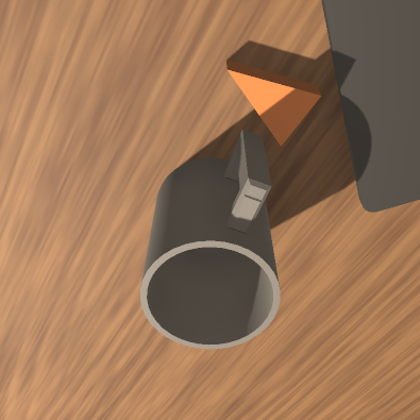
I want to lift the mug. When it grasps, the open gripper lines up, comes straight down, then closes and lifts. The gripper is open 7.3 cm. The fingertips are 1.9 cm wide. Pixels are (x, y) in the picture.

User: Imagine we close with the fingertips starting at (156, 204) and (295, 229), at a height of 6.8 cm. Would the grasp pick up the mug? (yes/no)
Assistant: yes
